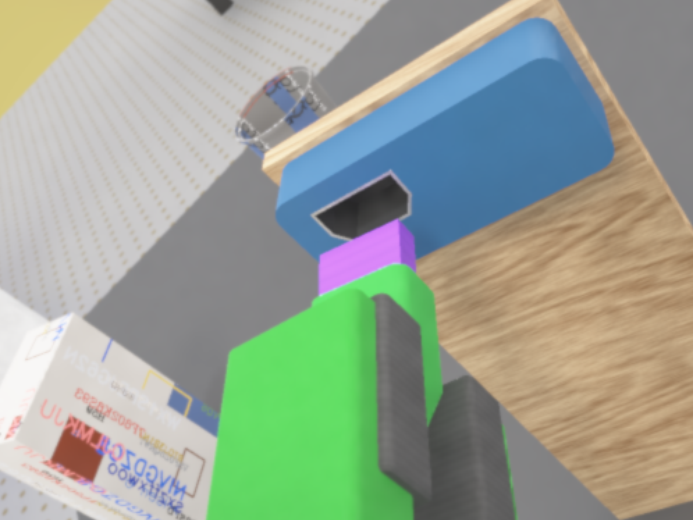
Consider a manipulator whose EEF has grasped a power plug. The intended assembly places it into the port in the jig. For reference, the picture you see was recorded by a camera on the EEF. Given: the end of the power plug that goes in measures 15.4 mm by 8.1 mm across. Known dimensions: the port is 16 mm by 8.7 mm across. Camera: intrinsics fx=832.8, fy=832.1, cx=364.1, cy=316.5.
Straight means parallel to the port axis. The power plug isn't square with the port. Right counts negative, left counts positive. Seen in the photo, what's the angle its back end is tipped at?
-3.4°
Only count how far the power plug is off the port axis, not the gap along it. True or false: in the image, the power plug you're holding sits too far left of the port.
False
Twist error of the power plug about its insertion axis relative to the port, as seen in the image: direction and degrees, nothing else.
clockwise 3.2°
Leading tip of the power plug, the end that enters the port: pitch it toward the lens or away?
Away
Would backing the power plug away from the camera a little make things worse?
Yes
